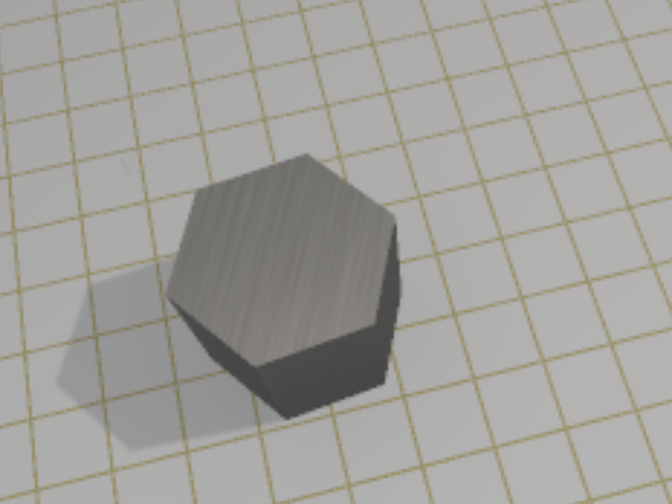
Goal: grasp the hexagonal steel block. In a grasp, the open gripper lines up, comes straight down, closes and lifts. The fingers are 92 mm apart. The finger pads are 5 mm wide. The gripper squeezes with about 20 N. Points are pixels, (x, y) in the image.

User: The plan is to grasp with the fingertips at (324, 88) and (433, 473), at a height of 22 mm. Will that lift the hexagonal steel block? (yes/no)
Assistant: no
